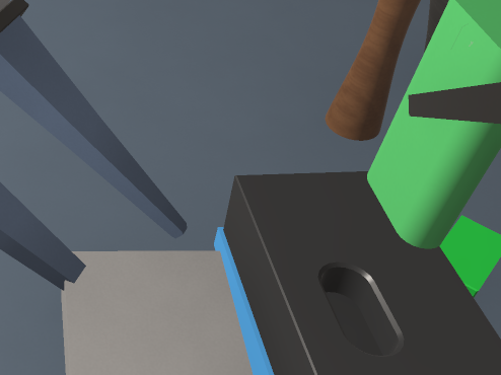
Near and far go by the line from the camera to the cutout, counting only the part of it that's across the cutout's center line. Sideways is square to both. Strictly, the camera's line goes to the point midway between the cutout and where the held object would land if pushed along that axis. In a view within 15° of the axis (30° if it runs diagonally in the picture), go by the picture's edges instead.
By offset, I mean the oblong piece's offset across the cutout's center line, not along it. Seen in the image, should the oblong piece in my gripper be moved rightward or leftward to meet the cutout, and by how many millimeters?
Leftward, 0.7 mm
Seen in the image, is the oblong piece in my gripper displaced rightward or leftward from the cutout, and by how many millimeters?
Rightward, 0.7 mm
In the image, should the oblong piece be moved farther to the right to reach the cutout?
No
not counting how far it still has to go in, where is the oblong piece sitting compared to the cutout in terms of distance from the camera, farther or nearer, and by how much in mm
farther, 6.0 mm
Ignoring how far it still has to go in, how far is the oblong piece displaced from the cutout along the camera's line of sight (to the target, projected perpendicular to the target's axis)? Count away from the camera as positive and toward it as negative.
+6.0 mm
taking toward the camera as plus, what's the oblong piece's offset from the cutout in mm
-6.0 mm
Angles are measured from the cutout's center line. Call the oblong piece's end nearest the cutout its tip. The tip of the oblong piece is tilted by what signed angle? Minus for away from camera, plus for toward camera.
-2°
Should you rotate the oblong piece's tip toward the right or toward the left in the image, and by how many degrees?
Toward the right, 4°
